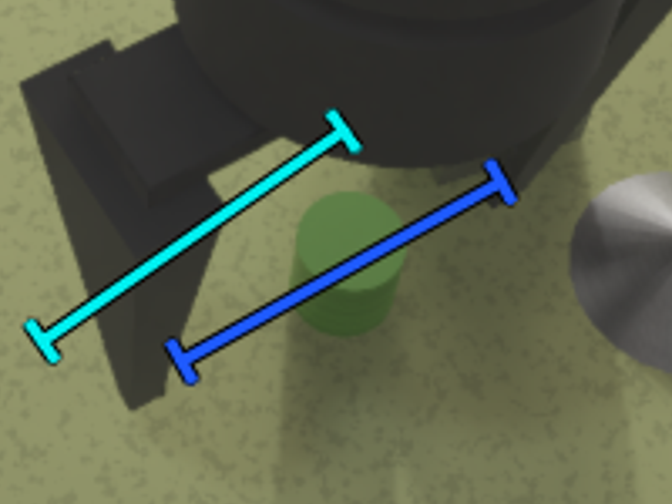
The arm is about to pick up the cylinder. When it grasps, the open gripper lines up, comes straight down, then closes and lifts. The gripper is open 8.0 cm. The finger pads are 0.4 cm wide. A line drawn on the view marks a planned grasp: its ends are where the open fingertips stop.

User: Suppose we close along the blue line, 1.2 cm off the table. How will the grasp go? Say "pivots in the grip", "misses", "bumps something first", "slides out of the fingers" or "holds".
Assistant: holds
